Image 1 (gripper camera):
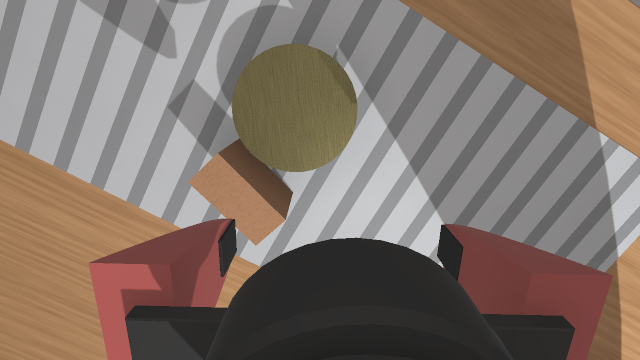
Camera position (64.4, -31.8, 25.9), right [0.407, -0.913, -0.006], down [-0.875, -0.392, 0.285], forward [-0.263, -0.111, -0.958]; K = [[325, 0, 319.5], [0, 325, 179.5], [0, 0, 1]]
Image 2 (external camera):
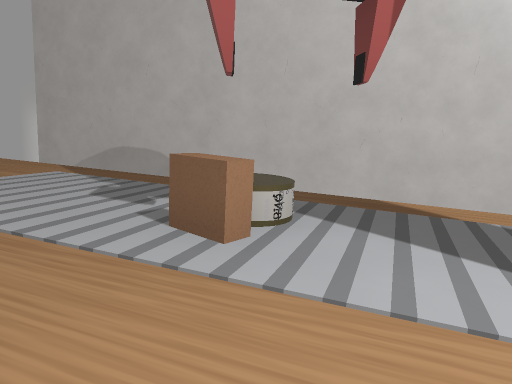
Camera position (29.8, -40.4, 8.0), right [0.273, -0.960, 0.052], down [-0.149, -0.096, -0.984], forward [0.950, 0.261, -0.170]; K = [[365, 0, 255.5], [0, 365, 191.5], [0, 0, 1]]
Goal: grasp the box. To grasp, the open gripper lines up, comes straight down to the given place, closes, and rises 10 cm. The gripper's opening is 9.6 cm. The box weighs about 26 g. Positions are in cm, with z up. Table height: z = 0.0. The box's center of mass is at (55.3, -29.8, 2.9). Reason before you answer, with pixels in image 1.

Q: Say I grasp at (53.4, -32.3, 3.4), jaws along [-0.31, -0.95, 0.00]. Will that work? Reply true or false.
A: Open fingertips: (217, 183) and (316, 263)
Their height above the table: 3.4 cm
Way in: a finger hits the box at (213, 185).
Answer: false
